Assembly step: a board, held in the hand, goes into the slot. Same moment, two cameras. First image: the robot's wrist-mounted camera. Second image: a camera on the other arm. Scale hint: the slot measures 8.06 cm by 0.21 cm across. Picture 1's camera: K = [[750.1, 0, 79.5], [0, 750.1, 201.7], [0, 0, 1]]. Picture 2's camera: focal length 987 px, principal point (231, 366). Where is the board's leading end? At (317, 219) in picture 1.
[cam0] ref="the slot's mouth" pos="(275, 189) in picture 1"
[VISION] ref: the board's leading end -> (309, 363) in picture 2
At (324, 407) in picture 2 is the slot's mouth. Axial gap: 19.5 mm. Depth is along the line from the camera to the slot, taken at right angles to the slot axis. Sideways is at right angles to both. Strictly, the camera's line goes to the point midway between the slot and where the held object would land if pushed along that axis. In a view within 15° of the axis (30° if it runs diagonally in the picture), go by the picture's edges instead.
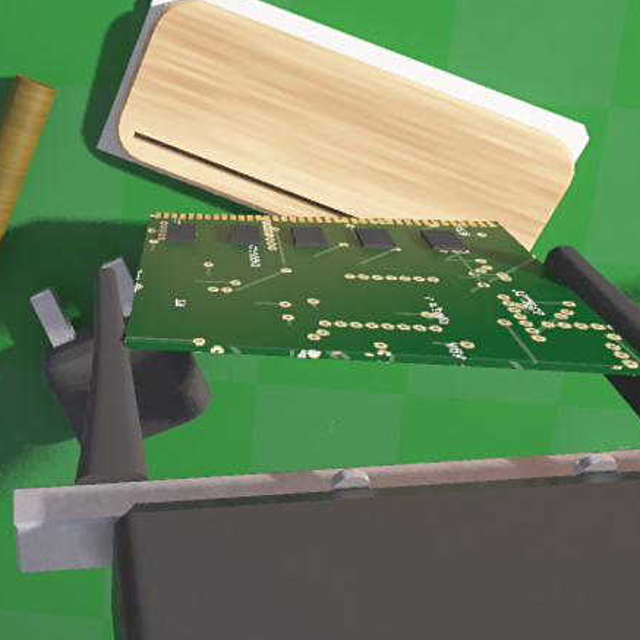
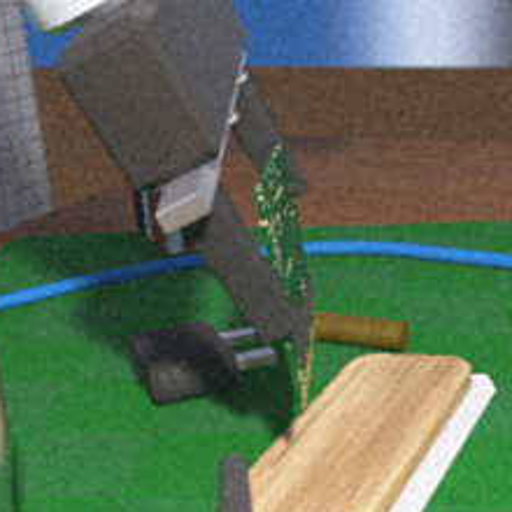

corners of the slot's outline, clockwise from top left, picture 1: (139, 132), (415, 239), (411, 246), (136, 140)
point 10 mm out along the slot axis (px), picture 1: (279, 200)
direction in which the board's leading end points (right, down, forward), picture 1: [0.15, -0.32, 0.94]
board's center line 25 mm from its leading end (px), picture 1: (334, 260)
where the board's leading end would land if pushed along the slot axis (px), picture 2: (317, 418)
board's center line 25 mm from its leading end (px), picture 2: (294, 288)
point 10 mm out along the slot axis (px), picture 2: (320, 380)
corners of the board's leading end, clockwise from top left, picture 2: (312, 324), (317, 323), (304, 412), (298, 413)
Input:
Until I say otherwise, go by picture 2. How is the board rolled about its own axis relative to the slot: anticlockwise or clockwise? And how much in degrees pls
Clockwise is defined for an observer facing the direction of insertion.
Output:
21° anticlockwise
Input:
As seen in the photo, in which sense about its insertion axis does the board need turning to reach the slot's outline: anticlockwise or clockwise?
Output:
clockwise
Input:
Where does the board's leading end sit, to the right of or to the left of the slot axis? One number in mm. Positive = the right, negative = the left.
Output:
-2.8
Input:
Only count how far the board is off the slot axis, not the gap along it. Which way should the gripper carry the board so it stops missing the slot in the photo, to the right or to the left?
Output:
It should carry it to the right.
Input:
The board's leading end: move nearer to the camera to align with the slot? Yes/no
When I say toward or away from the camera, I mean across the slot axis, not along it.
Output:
no
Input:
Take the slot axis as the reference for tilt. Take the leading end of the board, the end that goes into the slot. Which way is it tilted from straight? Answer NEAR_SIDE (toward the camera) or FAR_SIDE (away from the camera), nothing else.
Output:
NEAR_SIDE
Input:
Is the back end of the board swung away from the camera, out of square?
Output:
Yes
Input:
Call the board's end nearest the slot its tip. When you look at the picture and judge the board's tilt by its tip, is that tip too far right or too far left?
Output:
The tip is too far right.
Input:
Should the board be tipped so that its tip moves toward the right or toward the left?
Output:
Its tip should move toward the left.
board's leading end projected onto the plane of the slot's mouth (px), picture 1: (304, 197)
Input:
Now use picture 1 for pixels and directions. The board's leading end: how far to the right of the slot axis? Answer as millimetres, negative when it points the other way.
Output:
6.0
